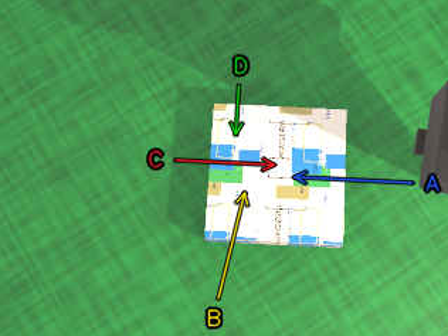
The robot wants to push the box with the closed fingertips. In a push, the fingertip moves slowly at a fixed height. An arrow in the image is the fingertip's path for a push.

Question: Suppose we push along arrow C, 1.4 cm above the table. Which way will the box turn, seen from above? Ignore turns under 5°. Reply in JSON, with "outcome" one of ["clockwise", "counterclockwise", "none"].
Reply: {"outcome": "clockwise"}
